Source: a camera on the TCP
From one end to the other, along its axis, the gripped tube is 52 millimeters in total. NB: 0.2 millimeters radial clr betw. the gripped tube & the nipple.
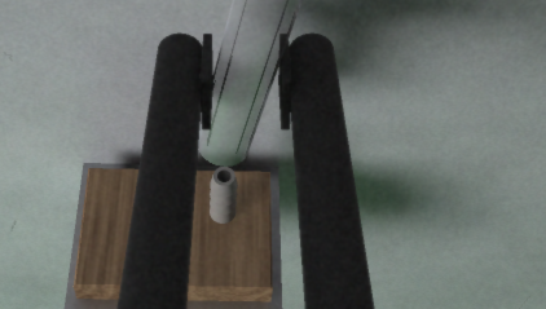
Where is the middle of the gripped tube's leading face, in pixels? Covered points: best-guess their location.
[222, 144]
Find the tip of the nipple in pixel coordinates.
[224, 176]
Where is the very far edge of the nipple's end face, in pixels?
[224, 166]
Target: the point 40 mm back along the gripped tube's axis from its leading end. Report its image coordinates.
[261, 17]
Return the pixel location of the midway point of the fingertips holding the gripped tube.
[245, 57]
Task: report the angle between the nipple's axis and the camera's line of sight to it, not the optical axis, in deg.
30°
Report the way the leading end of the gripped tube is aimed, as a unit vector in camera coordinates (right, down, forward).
[-0.18, 0.59, 0.79]
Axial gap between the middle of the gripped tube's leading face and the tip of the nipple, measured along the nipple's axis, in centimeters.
1.8 cm
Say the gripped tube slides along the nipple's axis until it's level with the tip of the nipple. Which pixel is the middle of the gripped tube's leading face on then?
[221, 187]
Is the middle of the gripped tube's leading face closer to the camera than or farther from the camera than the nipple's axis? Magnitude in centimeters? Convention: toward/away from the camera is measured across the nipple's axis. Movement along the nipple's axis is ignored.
closer, 0.3 cm
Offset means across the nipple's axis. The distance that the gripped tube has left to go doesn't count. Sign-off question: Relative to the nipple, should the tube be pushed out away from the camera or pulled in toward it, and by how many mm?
Out away from the camera, 3 mm
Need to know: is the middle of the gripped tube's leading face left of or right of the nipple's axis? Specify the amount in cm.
left, 0.1 cm
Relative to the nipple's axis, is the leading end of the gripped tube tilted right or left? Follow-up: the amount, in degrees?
left, 8°
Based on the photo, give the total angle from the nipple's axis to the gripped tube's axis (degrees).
8°
